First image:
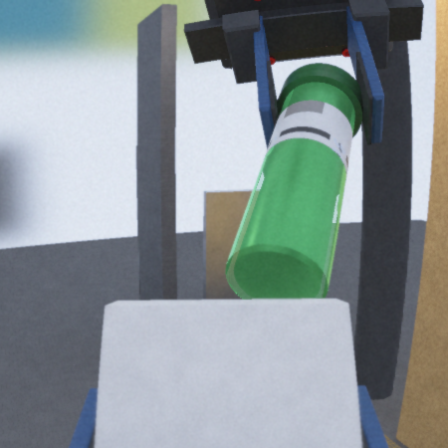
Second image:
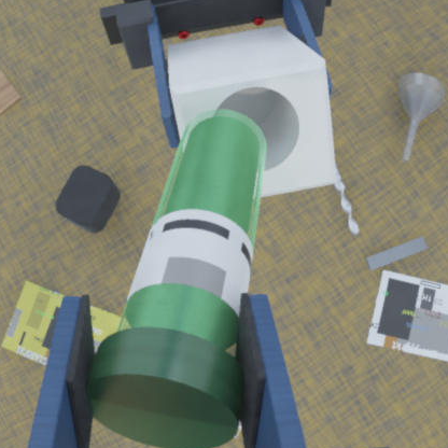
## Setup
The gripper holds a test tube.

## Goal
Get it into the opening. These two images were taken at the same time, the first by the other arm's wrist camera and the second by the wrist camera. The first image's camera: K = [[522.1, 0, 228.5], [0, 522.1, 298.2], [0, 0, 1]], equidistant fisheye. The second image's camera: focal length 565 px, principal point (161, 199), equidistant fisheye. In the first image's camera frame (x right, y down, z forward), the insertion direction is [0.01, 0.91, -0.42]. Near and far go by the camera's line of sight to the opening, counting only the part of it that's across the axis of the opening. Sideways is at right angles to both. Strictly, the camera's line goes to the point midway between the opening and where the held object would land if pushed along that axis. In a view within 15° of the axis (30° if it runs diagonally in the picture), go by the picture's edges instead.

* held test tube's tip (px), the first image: (275, 284)
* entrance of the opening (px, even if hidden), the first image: (230, 329)
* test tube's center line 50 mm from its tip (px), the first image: (306, 162)
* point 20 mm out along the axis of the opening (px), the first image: (229, 255)
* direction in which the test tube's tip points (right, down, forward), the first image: [-0.25, 0.77, -0.59]
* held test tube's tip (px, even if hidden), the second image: (224, 143)
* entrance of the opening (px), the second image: (255, 131)
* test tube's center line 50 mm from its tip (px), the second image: (195, 266)
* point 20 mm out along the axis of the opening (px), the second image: (266, 154)
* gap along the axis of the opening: 11 mm
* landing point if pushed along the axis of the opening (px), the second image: (220, 131)
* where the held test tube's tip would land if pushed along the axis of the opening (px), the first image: (277, 325)
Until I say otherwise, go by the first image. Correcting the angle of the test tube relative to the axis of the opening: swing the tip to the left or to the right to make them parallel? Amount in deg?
right, 15 degrees
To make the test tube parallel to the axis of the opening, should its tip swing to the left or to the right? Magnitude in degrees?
right, 15 degrees
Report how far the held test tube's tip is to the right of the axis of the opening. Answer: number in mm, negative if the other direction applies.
11
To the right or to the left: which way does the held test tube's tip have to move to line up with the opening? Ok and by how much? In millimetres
left, 11 mm
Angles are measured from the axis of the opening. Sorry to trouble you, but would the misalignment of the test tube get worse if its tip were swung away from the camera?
No
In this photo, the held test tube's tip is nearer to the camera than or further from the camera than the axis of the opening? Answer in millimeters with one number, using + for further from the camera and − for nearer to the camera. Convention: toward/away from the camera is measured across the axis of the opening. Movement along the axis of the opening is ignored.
-1
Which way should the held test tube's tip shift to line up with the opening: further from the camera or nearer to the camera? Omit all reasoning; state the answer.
further
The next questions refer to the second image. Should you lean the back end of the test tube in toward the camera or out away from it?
toward
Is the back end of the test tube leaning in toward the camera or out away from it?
away
